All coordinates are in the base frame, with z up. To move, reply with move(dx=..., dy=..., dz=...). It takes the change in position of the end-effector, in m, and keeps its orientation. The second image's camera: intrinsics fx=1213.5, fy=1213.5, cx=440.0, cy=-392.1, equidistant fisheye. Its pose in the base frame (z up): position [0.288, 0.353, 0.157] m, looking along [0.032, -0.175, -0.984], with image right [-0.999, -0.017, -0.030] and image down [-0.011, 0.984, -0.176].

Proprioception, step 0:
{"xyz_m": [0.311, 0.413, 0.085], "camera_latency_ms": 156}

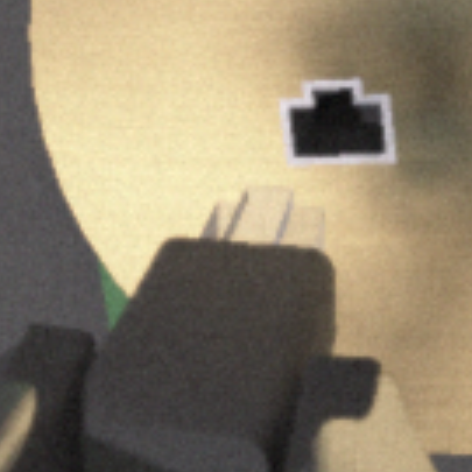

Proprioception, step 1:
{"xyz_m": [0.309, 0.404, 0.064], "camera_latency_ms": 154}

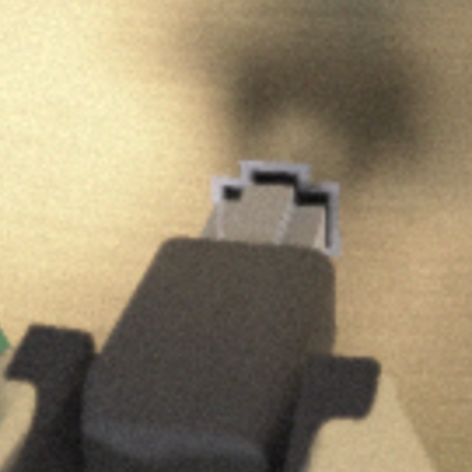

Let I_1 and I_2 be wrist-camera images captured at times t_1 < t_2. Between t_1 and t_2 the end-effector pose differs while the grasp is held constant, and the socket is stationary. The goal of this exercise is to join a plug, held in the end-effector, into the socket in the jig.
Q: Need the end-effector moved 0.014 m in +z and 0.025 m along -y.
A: move(dx=0.000, dy=-0.025, dz=0.014)
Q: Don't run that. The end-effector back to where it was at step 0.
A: move(dx=0.002, dy=0.009, dz=0.021)
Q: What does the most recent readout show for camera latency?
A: 154 ms
